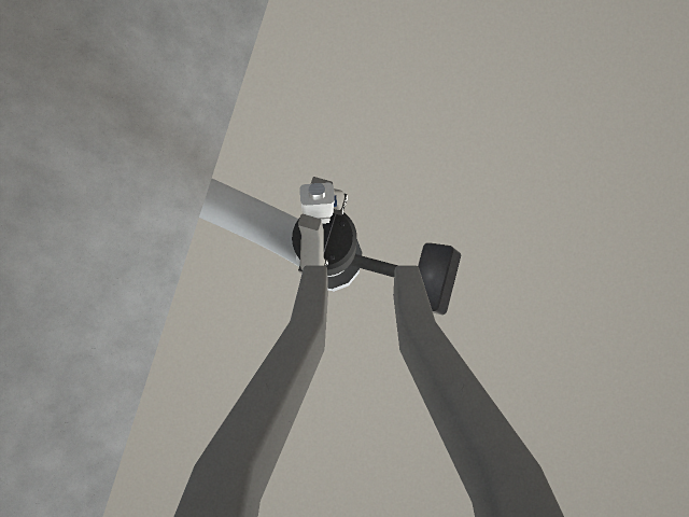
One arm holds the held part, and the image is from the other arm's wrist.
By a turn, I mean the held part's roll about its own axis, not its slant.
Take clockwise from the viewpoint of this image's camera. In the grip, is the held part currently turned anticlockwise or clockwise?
anticlockwise
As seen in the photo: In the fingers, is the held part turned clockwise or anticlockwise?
anticlockwise
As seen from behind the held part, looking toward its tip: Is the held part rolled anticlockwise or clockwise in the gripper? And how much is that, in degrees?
clockwise, 21.7°
